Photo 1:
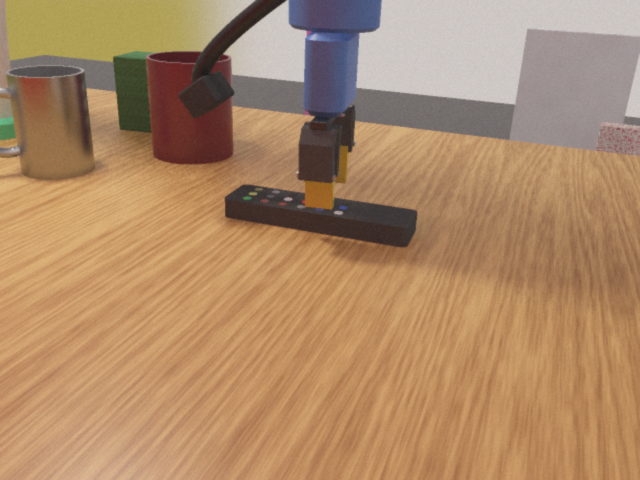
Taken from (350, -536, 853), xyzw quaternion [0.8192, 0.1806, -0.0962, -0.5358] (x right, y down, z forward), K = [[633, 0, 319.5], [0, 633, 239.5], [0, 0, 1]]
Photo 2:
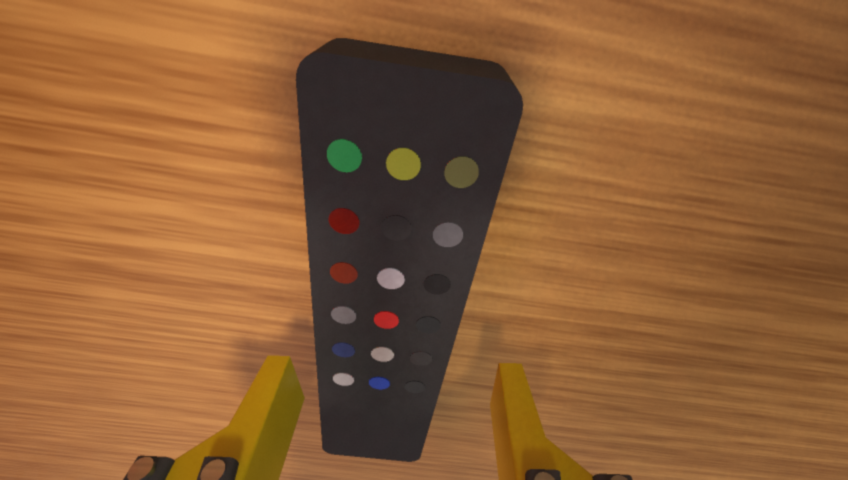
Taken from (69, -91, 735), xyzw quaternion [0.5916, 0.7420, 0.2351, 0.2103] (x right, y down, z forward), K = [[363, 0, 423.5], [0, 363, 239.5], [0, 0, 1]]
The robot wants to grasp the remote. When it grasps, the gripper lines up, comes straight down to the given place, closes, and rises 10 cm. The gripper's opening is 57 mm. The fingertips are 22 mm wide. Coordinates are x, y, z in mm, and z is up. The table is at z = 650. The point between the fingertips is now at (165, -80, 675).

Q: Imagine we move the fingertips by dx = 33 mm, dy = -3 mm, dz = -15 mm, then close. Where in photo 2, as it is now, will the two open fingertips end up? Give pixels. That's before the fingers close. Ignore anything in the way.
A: (301, 389) and (452, 394)

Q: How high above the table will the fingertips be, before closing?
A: 10 mm

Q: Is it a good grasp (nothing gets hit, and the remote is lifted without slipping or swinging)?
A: Yes

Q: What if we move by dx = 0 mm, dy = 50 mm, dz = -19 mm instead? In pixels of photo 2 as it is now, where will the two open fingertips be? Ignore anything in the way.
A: (460, 350) and (626, 356)

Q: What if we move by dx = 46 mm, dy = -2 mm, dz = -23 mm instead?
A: (310, 389) and (447, 393)

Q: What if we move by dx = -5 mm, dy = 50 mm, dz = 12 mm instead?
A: (469, 435) and (682, 443)

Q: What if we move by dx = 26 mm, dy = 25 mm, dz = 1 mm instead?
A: (370, 436) and (539, 442)
